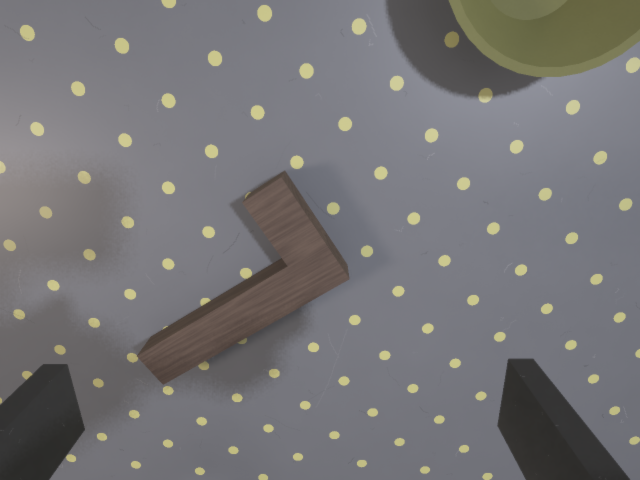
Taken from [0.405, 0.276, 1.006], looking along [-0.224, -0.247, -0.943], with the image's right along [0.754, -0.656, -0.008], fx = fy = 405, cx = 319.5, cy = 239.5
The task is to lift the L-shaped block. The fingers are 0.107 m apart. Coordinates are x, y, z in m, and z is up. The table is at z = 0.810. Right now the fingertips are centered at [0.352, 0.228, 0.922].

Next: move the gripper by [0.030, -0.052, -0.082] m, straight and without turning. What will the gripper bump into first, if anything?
Nothing

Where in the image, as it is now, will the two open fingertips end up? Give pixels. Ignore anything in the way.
[310, 307] and [543, 304]

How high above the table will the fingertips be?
0.030 m
